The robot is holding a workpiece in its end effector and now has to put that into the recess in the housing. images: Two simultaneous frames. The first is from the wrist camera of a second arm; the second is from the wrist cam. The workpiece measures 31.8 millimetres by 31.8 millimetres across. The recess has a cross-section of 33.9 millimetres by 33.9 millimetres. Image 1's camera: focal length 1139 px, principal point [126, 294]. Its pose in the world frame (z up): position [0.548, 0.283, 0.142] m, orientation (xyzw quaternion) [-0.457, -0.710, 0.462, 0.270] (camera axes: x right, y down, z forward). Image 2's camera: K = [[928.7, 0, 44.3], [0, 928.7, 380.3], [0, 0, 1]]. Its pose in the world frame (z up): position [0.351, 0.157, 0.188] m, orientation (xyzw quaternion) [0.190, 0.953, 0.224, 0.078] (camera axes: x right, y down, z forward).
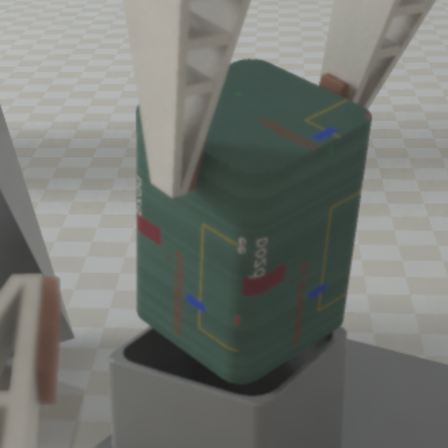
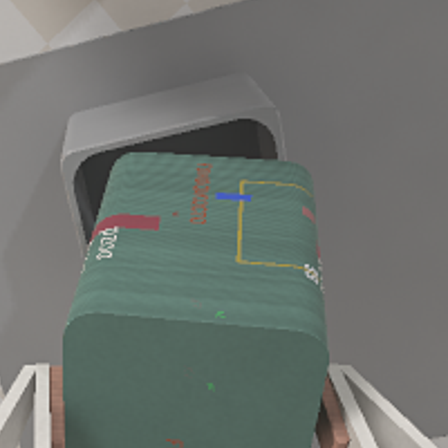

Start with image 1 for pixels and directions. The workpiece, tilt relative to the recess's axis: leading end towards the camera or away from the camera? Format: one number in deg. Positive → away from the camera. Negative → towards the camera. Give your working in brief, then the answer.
If it were straight, the workpiece would be seen about 64° from end-on
It's seen about 51° from end-on
Its tail end leans 64 - 51 = 13° towards the camera, so its leading end points away from the camera
Final answer: 13
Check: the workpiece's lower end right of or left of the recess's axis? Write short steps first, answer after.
Leading end at [239, 314], recess at [229, 342]
Gap along the axis ≈ 5.5 mm
Pushed straight in, it lands at [239, 338]
Its miss has a component of 10.3 px right
Scale that way ≈ 4.97 px/mm
Offset = 10.3 / 4.97 = 2.1 mm
Final answer: right
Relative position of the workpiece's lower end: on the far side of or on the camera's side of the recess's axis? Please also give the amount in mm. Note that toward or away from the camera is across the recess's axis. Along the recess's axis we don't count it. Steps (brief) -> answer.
Image 1: leading end at [239, 314], recess at [229, 342]
Image 2: leading end at [203, 245], recess at [185, 233]
Let g be the gap along the axis, d the offset away from image 1's camera, and s the offset to the right in image 1
s ≈ 2.1 mm
In image 1 it looks 5.6 mm out along the axis: 0.88 g + 0.47 d = 5.6
In image 2 it looks 2.4 mm across the axis (right is positive): 0.88 d + 0.47 s = 2.4
Solving: g = 5.5 mm, d = 1.6 mm
Final answer: far side, 1.6 mm
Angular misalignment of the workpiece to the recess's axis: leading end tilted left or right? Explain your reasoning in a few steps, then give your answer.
Leading end at [239, 314]
30 mm back along its center line: [248, 188]
If it were straight, that would be at [240, 172]
The difference has a component of 7.8 px right
At about 5.38 px/mm, that's 7.8 / 5.38 = 1.4 mm
Its tail end leans asin(1.4 / 30) = 3° that way, so its leading end points left
Final answer: left
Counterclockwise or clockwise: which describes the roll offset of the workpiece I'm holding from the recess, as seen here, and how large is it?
Clockwise, 15°.
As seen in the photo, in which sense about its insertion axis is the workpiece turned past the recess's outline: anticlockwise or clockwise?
clockwise
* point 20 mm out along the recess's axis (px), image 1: [229, 251]
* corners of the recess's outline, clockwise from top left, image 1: [111, 356], [201, 293], [342, 329], [262, 402]
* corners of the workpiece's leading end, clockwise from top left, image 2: [111, 149], [318, 162], [287, 333], [106, 316]
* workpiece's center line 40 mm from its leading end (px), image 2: [188, 395]
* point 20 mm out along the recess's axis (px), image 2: [195, 274]
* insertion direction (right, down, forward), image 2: [0.06, -0.46, 0.89]
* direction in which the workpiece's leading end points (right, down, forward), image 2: [0.18, -0.61, 0.77]
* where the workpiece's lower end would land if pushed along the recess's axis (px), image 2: [200, 235]
